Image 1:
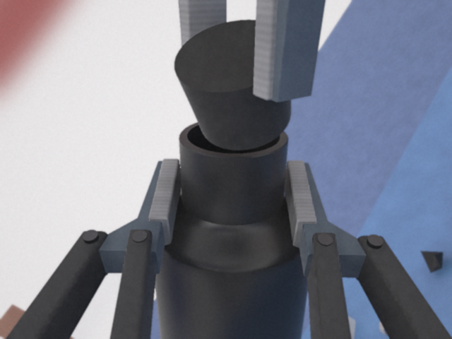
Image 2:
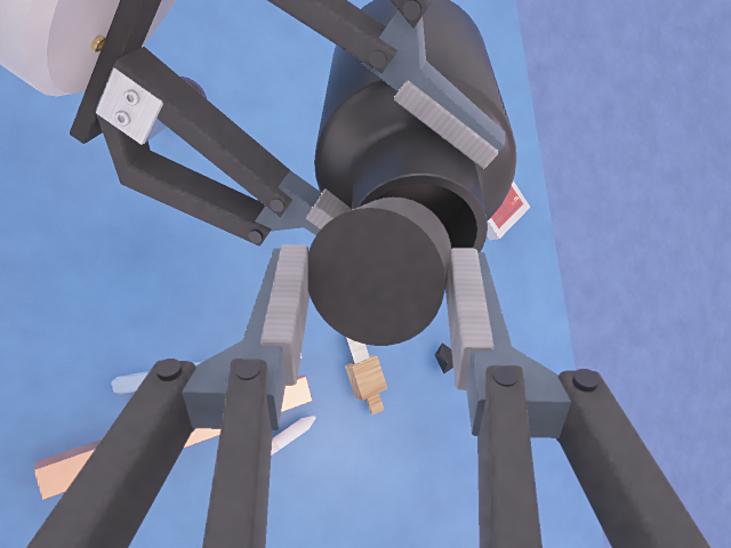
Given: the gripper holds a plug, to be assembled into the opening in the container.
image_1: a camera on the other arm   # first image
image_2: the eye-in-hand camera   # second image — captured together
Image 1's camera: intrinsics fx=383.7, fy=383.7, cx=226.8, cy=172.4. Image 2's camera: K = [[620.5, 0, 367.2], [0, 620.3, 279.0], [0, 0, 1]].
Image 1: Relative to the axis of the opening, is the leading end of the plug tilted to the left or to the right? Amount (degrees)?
right, 10°

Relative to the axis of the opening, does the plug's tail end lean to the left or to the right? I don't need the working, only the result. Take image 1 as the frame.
left

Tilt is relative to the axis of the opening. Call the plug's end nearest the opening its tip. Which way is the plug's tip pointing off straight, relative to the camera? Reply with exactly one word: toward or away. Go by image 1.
away

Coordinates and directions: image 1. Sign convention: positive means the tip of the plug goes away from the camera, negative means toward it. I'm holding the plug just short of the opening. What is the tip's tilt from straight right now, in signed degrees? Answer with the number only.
24

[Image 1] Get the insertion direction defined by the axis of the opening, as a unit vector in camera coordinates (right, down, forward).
[-0.01, 0.89, 0.45]

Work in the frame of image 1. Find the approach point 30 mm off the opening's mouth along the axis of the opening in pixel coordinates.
(234, 46)

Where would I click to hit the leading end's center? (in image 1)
(244, 115)

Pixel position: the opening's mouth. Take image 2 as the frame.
(418, 233)

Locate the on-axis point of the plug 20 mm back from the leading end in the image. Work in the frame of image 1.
(234, 65)

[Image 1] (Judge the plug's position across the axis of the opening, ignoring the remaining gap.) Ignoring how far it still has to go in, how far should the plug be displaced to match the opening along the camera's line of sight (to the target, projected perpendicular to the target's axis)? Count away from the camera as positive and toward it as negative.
+5.3 mm

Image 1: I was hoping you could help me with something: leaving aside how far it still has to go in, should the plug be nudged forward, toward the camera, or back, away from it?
back

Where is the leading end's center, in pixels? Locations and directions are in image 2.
(395, 252)

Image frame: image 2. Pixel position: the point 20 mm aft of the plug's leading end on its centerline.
(377, 273)

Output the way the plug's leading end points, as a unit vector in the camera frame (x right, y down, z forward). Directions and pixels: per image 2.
[0.26, -0.29, 0.92]

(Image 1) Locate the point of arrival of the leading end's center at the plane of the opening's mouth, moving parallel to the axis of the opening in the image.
(244, 140)

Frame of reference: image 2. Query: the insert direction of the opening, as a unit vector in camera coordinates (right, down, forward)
[0.03, -0.65, 0.76]

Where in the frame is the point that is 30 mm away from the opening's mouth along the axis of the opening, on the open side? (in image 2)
(422, 306)

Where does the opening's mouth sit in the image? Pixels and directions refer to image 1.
(233, 134)

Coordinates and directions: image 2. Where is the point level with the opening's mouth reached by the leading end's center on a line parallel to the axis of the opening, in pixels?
(395, 233)

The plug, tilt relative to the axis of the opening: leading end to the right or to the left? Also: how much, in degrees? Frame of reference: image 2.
right, 12°

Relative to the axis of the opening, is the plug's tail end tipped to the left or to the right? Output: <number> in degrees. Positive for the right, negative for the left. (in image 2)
-12
